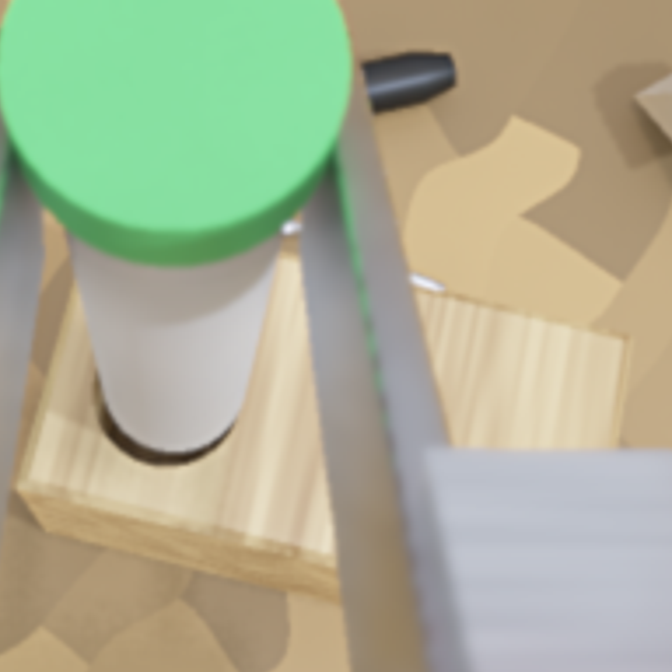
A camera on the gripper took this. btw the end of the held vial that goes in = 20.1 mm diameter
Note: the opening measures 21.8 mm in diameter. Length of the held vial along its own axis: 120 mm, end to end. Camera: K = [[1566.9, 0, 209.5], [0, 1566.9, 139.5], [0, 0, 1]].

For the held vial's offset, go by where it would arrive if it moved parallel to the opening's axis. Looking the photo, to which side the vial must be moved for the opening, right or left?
Left
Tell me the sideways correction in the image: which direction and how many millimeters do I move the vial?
Left, 1.1 mm
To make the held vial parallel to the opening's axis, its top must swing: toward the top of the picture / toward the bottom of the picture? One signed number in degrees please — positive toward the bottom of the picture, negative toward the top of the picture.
-1.0
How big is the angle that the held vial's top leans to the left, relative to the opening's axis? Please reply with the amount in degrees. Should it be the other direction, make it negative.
0.2
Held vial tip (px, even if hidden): [174, 380]
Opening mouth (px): [167, 392]
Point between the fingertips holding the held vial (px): [173, 146]
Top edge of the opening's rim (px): [167, 319]
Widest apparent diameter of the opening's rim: 149 px
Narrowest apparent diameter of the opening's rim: 147 px
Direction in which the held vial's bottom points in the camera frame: [-0.02, 0.33, 0.94]
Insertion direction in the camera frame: [-0.02, 0.34, 0.94]
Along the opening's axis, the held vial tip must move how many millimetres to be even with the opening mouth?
Unclear when looking along the axis: about 5 to 29 mm. A side view would help.
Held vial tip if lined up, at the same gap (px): [167, 381]
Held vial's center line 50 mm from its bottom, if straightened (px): [176, 291]
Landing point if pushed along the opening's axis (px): [174, 391]
